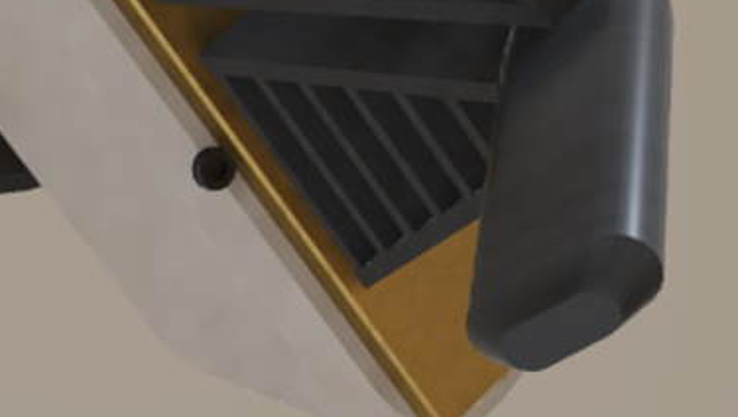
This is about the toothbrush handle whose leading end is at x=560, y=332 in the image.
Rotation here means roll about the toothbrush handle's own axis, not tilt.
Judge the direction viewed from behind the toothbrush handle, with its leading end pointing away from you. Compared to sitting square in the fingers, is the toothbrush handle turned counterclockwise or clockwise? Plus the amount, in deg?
4.7° clockwise
